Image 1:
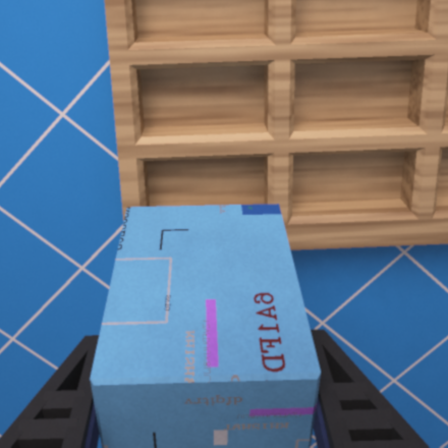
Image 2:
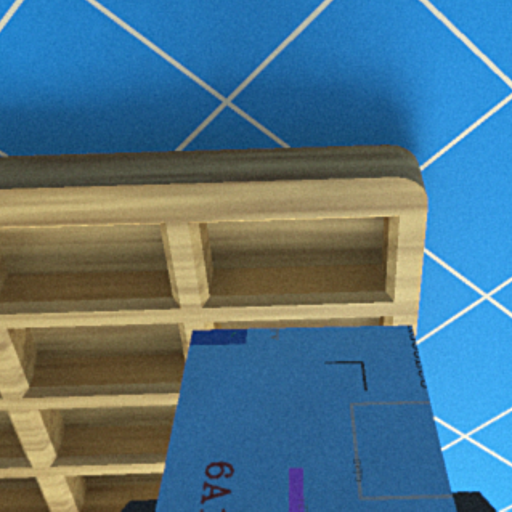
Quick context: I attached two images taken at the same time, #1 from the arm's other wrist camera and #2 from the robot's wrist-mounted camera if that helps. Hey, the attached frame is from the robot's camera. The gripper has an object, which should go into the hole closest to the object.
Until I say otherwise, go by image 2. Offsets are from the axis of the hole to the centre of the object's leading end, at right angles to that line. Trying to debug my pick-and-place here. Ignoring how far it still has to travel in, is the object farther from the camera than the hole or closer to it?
Farther
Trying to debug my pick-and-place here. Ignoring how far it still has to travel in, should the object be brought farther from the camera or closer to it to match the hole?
Closer
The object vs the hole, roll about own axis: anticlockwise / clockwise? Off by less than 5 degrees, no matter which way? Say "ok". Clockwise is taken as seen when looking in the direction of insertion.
ok
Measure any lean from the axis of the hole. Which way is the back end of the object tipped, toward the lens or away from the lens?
Toward the lens
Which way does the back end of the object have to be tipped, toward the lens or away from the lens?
Away from the lens
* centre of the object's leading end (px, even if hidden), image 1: (203, 235)
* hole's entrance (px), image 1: (206, 192)
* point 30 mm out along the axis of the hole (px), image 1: (208, 242)
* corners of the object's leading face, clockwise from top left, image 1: (130, 207), (275, 204), (272, 261), (135, 264)
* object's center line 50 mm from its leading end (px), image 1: (206, 416)
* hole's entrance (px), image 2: (295, 264)
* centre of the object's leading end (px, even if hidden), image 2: (303, 370)
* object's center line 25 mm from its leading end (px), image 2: (305, 477)
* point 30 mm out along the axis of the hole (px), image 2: (296, 370)
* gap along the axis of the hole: 28.8 mm
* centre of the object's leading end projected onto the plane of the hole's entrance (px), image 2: (302, 268)
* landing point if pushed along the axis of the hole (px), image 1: (202, 188)
